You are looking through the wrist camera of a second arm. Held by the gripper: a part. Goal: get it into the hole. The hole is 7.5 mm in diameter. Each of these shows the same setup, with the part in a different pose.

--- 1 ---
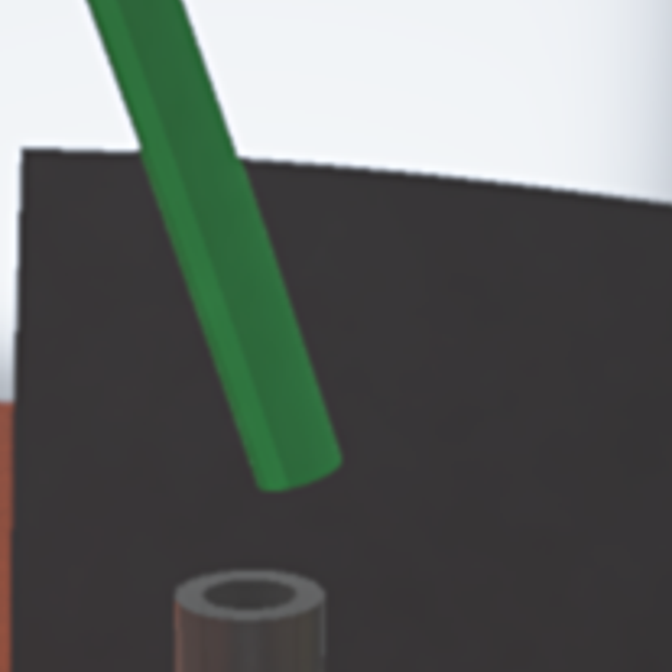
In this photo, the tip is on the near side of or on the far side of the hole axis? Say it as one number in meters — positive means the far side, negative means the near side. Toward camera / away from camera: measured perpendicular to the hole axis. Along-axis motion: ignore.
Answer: -0.0018

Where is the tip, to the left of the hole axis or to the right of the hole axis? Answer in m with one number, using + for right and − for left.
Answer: 0.0039

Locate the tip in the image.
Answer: [299, 472]

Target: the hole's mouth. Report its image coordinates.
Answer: [249, 594]

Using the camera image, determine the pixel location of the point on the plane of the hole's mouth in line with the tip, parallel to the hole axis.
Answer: [299, 601]

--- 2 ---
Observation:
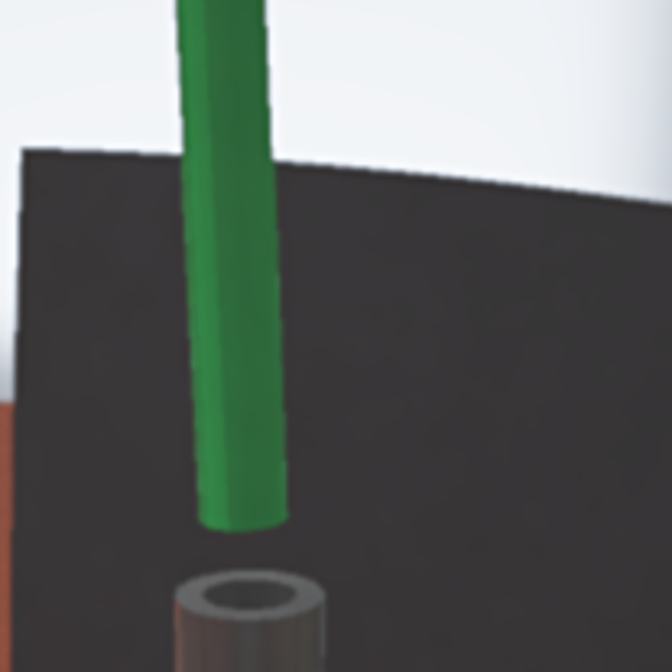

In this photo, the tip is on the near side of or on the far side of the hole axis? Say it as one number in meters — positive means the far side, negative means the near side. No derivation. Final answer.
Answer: -0.0021

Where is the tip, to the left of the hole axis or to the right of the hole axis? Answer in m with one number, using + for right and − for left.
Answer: -0.0004

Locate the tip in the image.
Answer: [243, 517]

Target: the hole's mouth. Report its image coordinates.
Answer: [249, 594]

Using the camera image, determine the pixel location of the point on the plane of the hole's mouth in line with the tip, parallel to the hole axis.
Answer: [244, 602]

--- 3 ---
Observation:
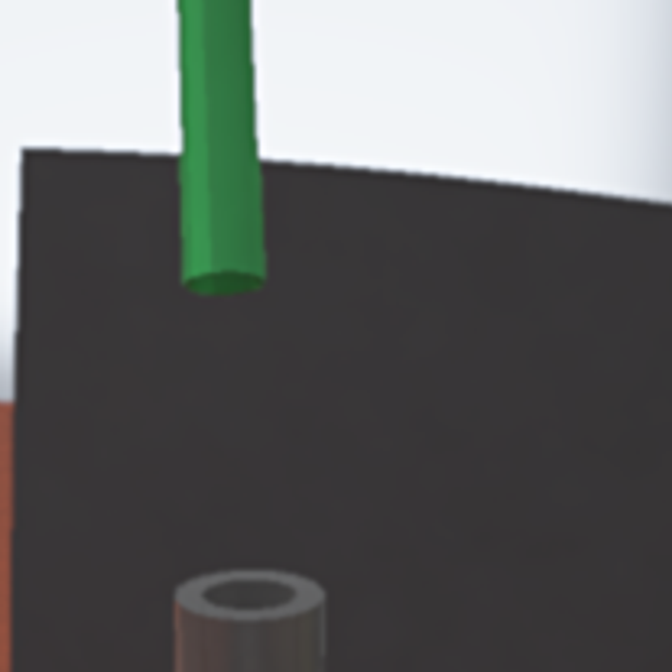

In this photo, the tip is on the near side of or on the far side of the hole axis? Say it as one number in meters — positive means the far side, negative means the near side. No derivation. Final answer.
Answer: 0.0108

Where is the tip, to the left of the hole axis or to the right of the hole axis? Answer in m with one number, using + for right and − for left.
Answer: -0.0016

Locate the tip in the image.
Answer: [224, 283]

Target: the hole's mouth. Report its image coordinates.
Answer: [249, 594]

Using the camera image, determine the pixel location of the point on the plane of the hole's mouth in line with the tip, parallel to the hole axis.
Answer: [229, 553]

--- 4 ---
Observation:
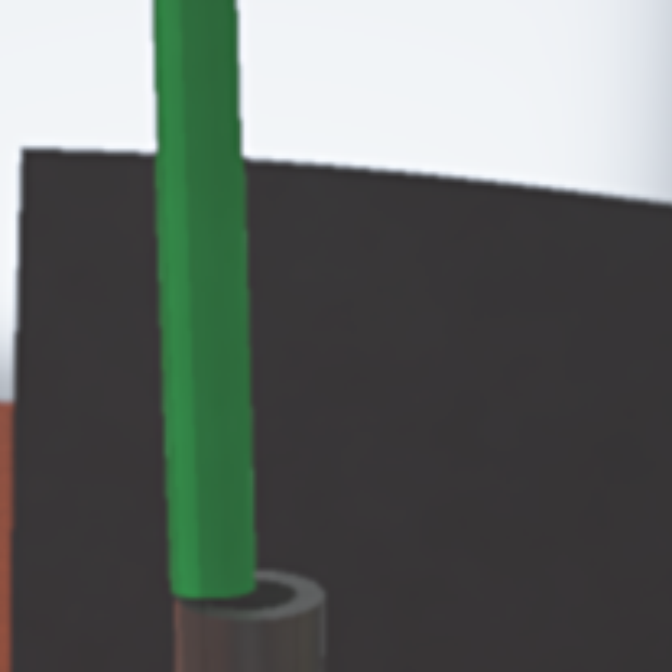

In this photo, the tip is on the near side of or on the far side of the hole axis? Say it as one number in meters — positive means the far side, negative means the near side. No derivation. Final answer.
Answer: -0.0005

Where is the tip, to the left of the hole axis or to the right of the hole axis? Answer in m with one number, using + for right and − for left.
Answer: -0.0028

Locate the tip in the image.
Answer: [213, 588]

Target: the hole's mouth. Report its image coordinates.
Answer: [249, 594]

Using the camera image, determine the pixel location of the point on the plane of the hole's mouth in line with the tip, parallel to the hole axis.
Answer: [213, 596]

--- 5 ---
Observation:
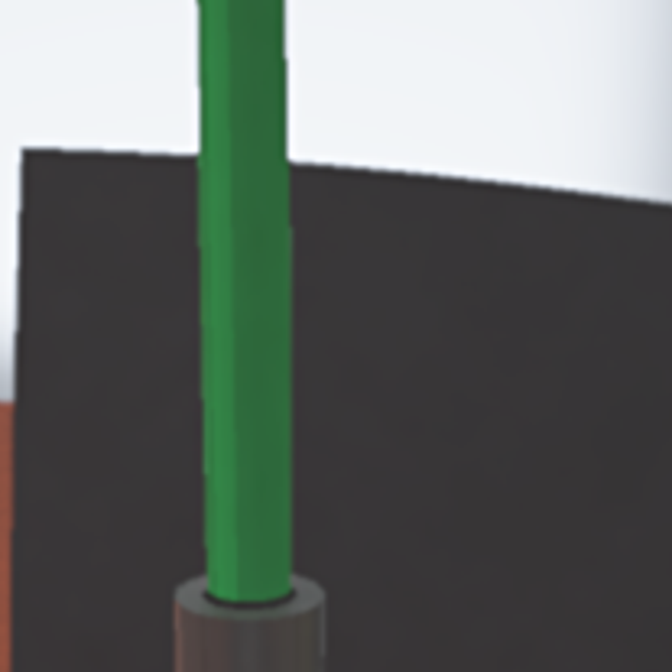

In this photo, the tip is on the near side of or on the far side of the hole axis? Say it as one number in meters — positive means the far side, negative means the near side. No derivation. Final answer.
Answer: 0.0000

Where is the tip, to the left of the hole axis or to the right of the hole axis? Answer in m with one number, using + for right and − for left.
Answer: 0.0000

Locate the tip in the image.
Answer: [249, 587]

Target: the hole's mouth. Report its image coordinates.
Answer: [249, 594]

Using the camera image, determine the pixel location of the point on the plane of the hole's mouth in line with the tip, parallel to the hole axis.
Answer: [249, 594]

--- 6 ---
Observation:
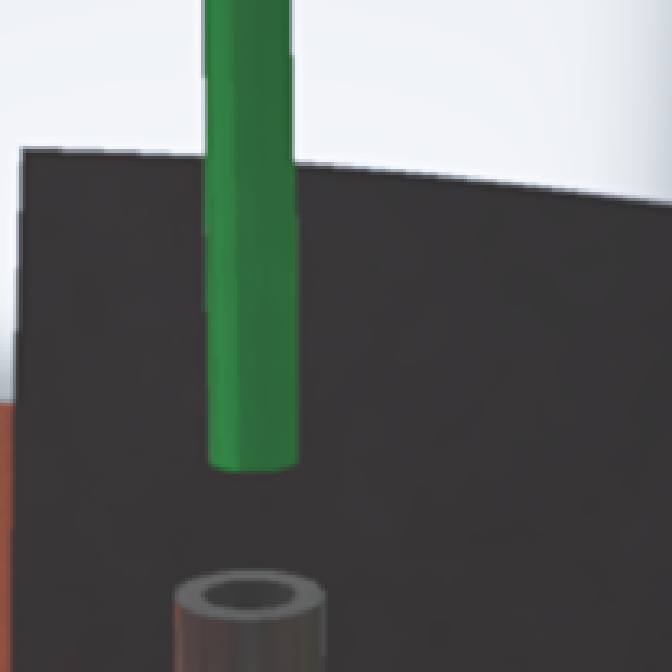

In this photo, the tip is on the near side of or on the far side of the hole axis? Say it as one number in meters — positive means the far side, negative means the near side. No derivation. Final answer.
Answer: -0.0019

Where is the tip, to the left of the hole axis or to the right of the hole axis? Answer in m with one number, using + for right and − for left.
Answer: 0.0004

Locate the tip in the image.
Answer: [253, 460]

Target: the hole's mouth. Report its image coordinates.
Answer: [249, 594]

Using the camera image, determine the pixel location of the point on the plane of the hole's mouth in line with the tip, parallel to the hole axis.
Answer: [255, 602]

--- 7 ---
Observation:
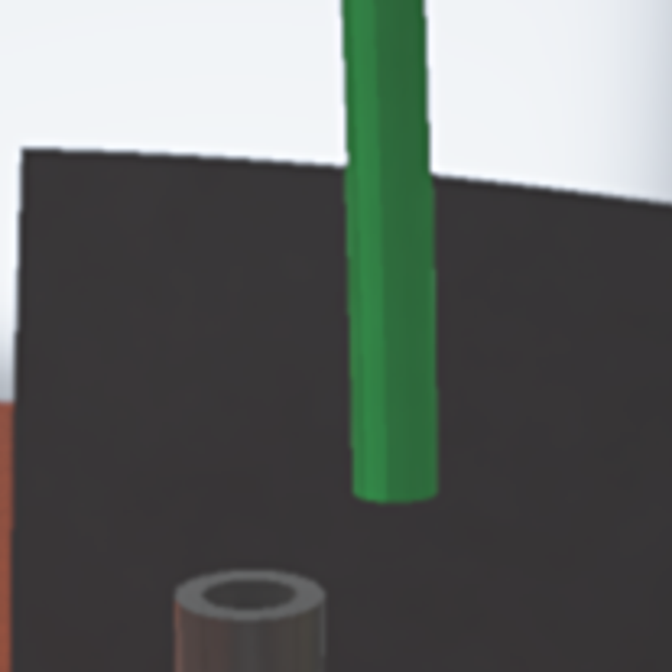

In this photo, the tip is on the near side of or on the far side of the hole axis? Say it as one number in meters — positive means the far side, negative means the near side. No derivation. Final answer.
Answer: 0.0037

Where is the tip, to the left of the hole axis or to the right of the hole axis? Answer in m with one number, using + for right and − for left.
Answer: 0.0114

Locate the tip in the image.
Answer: [395, 492]

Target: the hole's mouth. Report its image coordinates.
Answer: [249, 594]

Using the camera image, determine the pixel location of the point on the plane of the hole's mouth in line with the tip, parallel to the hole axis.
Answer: [393, 580]

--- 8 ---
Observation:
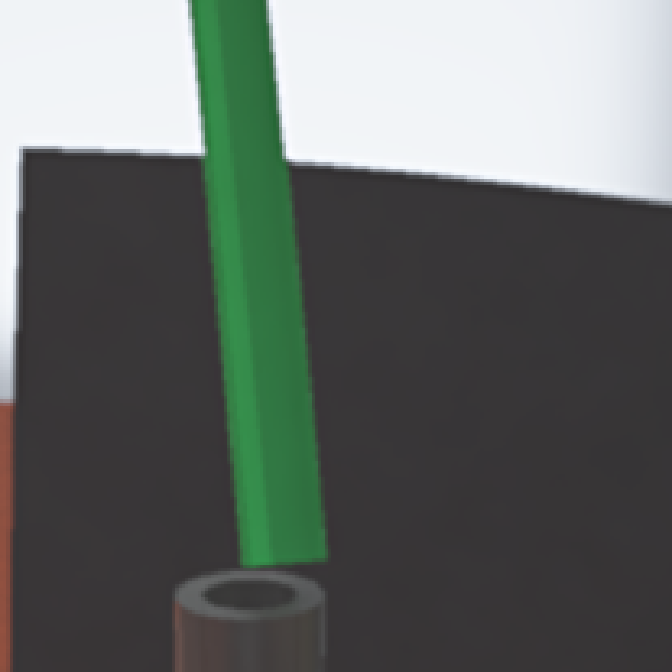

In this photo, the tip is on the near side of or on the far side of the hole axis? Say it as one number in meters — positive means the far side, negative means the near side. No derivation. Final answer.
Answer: -0.0002

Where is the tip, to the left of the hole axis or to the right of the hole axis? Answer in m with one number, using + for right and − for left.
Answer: 0.0028

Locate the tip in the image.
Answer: [284, 563]

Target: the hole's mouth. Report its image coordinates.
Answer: [249, 594]

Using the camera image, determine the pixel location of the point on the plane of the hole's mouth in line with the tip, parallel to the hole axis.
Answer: [284, 594]
